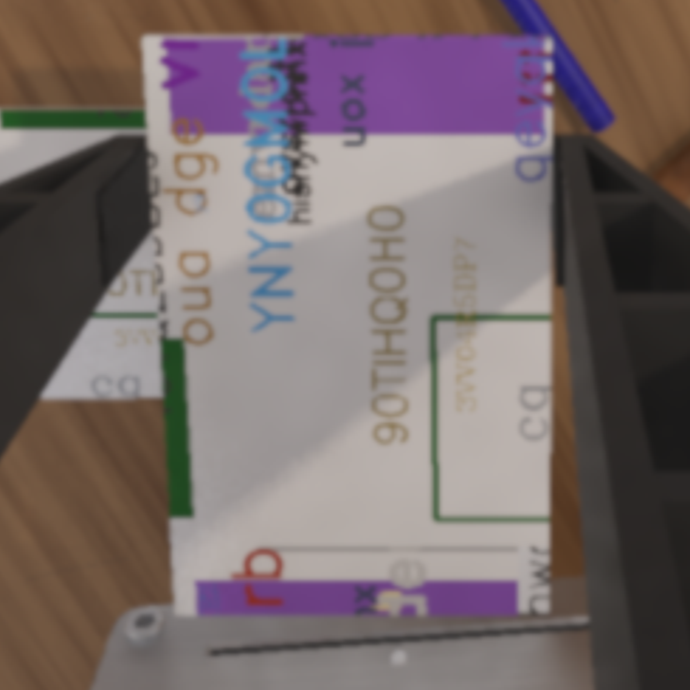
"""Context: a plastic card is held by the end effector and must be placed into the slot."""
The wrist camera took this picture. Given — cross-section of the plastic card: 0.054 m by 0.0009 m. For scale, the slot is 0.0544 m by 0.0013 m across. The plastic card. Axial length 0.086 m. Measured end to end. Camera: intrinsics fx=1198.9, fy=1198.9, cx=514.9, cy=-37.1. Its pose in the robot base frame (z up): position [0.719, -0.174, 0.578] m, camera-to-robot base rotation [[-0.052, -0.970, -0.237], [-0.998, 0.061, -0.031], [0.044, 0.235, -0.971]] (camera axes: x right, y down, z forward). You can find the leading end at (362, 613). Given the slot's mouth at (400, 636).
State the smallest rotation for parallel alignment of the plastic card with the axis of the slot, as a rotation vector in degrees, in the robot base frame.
[0, -3, 3]
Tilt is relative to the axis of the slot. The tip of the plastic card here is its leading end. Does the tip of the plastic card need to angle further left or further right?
Further right
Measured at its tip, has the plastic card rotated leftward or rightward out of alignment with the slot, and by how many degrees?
Leftward, 3.0°
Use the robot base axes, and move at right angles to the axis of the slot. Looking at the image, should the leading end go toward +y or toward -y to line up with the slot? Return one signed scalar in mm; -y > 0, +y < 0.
+5.5
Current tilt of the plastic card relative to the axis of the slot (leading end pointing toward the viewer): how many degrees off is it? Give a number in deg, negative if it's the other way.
+3.0
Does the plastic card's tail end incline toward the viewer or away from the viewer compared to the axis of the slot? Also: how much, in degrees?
3.0° away
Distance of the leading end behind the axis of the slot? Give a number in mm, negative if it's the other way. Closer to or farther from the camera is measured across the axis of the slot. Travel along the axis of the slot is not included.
+2.9
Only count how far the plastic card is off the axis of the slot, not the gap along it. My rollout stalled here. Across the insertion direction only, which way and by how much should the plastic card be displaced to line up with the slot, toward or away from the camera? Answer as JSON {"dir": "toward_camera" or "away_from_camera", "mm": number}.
{"dir": "toward_camera", "mm": 2.9}
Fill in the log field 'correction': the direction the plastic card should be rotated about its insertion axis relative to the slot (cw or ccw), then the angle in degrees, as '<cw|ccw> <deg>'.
ccw 2.5
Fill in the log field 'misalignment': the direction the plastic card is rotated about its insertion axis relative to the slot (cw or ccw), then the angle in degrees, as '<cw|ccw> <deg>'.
cw 2.5
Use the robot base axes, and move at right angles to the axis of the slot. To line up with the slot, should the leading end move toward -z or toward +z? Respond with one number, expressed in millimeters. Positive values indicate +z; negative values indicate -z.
+2.3
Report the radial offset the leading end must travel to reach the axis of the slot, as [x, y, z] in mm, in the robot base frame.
[-0.1, -5.5, 2.3]
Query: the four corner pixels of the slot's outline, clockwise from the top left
(217, 645), (581, 619), (582, 626), (216, 652)
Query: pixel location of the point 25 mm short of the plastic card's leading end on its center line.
(358, 456)
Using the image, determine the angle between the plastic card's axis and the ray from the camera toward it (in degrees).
51.5
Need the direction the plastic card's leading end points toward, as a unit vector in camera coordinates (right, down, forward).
[0.00, 0.98, 0.18]
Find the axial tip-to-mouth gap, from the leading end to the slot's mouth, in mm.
2.2
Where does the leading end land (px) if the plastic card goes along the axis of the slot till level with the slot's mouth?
(363, 626)
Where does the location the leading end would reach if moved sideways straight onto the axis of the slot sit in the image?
(399, 623)
